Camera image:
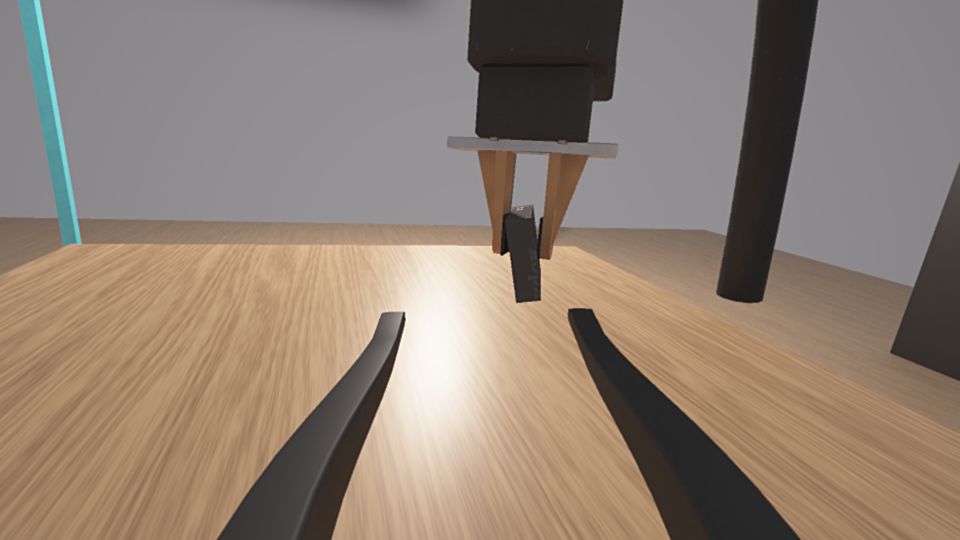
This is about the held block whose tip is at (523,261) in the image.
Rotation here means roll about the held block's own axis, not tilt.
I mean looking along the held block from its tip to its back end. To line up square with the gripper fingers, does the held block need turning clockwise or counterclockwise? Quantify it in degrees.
clockwise, 12°

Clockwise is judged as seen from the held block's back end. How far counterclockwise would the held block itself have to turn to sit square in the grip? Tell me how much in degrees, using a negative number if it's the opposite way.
12

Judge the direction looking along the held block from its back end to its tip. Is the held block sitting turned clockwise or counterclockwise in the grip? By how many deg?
clockwise, 12°

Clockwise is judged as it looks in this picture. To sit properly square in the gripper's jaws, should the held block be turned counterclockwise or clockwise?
clockwise
